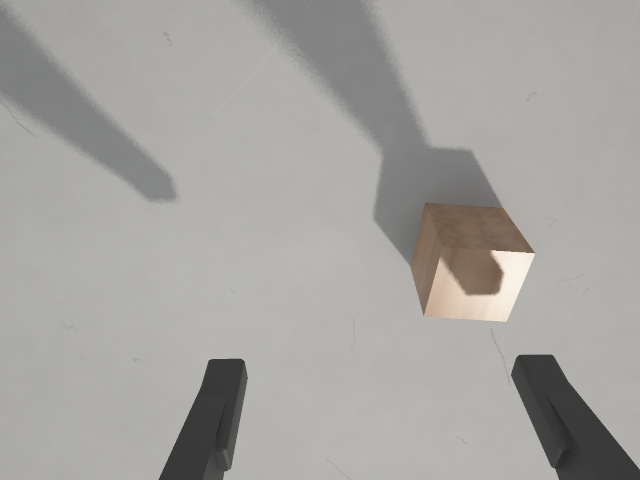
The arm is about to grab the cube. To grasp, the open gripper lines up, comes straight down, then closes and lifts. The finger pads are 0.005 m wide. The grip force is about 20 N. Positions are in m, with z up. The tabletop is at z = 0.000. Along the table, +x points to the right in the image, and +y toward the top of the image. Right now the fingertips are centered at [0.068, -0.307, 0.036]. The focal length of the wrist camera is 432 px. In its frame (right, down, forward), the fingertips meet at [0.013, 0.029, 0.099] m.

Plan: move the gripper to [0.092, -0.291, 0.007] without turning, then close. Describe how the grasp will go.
It's held firmly, and lifts cleanly.
